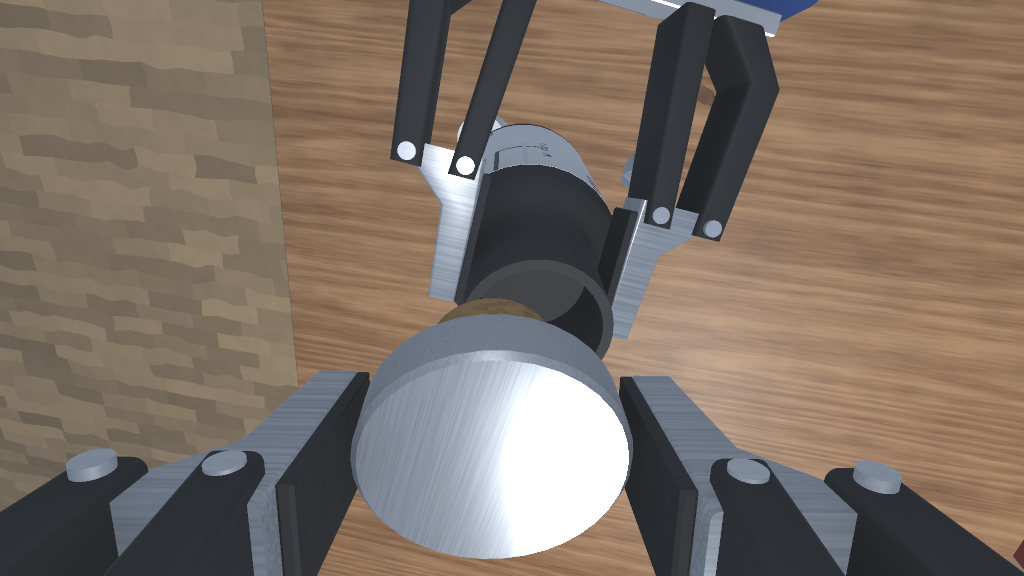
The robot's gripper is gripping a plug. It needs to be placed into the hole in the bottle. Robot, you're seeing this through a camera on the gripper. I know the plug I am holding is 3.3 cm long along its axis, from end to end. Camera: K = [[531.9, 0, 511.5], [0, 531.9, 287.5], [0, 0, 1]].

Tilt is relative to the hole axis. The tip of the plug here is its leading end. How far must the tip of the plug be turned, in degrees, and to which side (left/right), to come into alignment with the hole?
1.7 degrees, right
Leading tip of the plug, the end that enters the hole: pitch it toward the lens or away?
Away
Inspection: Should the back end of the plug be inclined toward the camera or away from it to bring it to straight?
The back end should be inclined 1.7° toward the camera.
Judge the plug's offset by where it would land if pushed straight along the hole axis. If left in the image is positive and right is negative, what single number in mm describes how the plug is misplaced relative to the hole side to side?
+11 mm
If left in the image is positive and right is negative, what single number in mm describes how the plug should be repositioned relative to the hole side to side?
-11 mm
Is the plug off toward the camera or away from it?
toward
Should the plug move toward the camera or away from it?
away
